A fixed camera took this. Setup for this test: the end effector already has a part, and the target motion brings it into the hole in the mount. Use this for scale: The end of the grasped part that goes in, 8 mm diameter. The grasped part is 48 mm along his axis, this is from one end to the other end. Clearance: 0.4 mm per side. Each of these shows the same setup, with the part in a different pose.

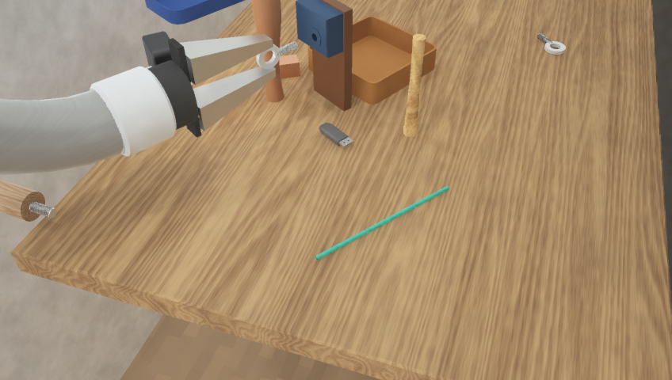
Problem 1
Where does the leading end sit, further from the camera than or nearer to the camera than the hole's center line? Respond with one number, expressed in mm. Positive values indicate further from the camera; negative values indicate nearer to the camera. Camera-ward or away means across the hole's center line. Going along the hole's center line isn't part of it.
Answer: 0.0

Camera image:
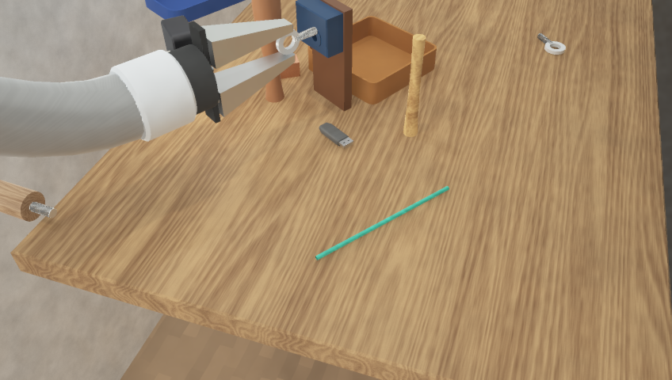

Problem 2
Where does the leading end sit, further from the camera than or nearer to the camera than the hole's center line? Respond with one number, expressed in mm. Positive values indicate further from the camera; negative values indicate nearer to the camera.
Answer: -17.5

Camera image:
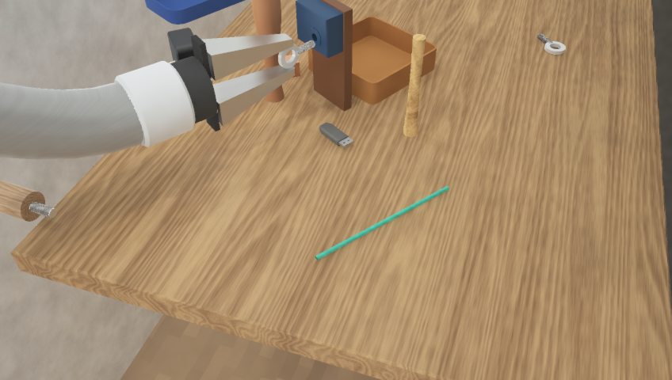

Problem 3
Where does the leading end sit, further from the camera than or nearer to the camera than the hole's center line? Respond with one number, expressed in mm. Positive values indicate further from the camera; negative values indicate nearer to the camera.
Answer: +6.3

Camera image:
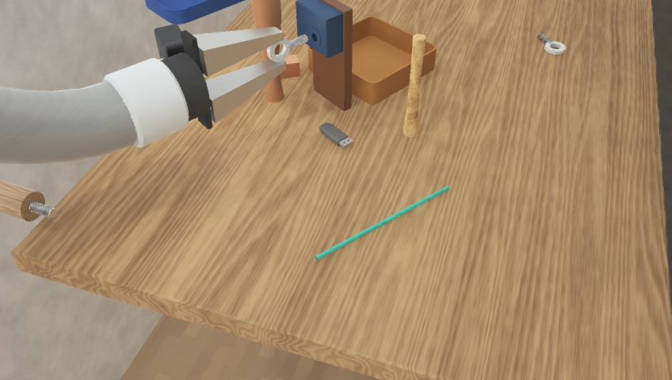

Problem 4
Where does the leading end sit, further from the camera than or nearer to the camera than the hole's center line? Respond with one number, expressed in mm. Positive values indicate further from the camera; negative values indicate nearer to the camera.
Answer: -1.8

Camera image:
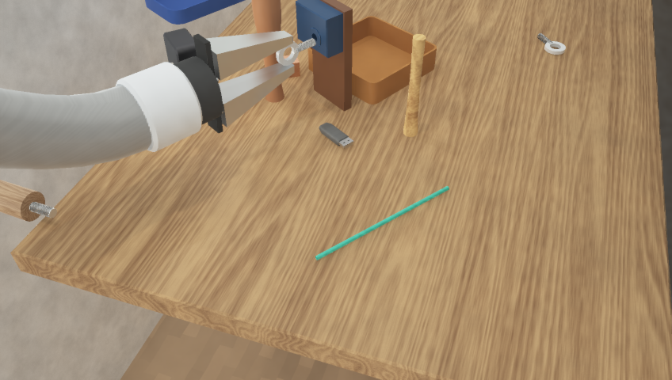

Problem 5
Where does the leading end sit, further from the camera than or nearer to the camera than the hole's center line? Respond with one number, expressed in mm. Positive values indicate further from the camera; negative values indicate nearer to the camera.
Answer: -2.7

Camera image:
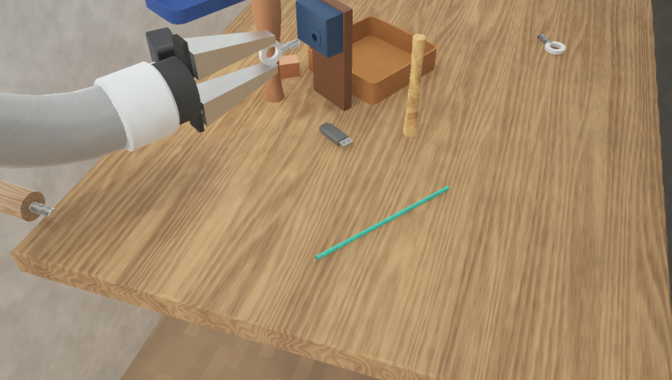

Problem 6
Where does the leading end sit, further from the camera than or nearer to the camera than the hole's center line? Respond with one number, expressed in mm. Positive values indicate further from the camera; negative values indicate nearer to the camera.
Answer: +2.1
